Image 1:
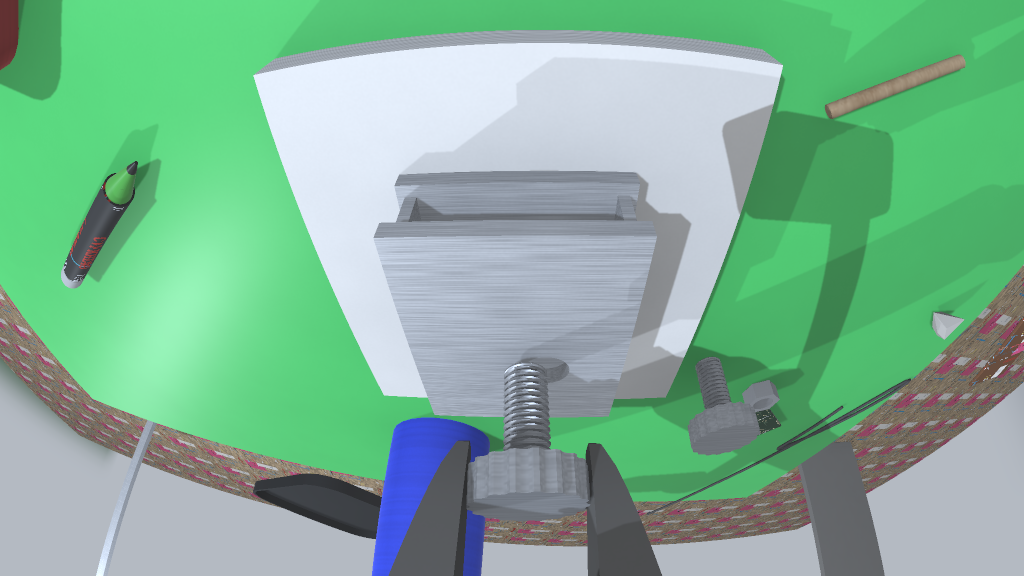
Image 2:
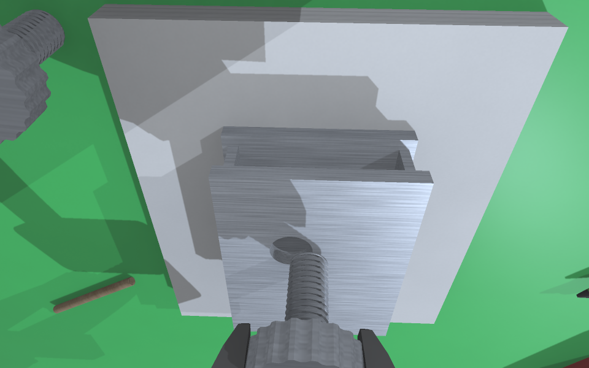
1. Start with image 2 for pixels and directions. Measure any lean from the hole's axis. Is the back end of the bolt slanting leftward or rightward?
It slants leftward.
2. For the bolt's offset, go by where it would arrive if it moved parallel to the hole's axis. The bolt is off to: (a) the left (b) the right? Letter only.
b
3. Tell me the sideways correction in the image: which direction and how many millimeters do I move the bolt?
Left, 5.6 mm
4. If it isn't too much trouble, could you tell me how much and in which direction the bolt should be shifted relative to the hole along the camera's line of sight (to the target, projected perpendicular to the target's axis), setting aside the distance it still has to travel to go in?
2.7 mm toward the camera
